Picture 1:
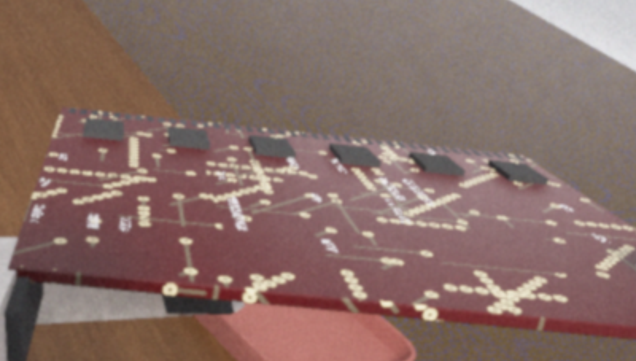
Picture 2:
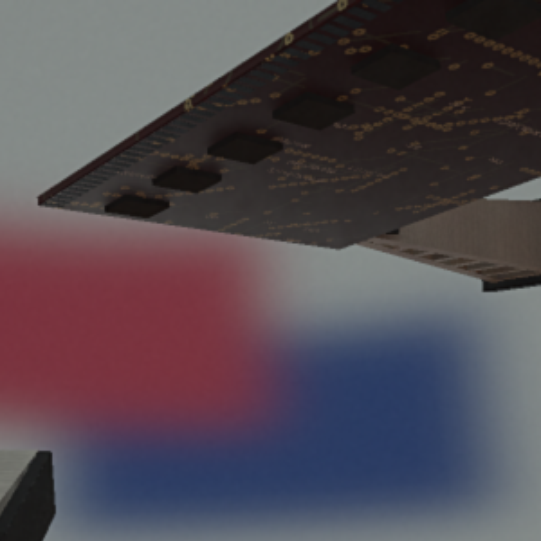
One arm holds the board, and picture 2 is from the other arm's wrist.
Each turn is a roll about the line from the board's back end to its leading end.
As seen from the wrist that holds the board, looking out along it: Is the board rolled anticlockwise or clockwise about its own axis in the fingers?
Clockwise

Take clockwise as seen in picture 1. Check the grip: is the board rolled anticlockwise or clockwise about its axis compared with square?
Clockwise

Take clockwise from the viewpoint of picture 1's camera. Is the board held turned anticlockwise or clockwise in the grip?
Clockwise
